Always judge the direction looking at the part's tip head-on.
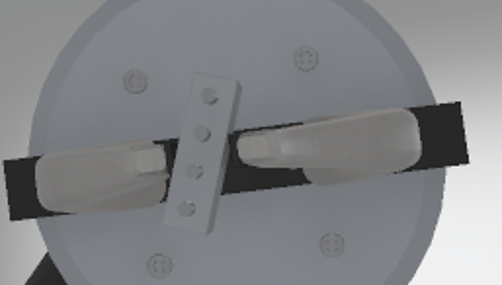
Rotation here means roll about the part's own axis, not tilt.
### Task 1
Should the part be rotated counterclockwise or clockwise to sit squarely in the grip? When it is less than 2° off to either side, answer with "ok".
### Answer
Counterclockwise

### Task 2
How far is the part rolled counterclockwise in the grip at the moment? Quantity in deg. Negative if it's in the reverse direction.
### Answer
-19
